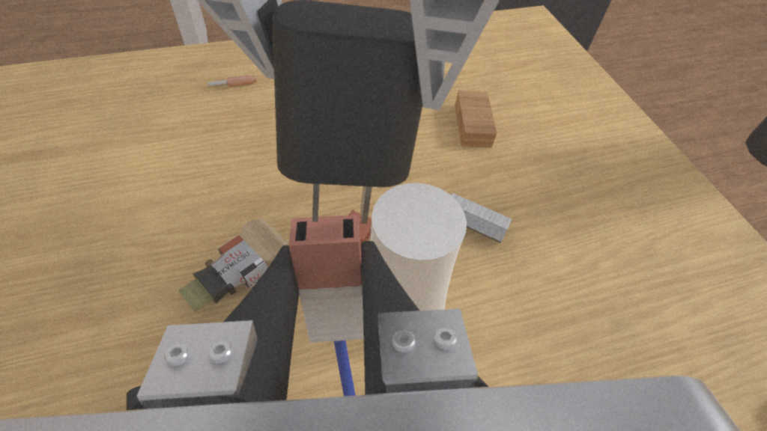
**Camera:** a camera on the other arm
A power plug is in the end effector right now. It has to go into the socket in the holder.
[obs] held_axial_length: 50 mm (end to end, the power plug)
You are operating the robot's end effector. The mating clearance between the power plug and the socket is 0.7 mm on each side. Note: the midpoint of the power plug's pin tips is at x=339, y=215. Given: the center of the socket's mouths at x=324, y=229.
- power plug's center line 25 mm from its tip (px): x=346, y=133
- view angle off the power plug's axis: 49.1°
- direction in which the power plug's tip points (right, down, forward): [-0.13, 0.75, 0.64]
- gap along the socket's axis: 0.0045 m
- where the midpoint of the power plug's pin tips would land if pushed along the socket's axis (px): x=340, y=228
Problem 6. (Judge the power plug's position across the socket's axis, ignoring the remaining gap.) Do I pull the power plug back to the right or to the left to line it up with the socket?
left
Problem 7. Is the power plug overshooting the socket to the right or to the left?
right
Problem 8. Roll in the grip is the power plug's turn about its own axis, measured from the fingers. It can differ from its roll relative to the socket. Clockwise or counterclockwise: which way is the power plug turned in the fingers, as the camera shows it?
counterclockwise
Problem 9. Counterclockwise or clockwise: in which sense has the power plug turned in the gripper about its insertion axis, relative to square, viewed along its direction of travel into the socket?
Counterclockwise
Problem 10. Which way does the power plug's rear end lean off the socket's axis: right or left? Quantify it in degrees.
7.8° right
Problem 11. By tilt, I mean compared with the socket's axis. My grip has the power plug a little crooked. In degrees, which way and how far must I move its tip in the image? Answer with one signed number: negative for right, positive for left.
-7.8°
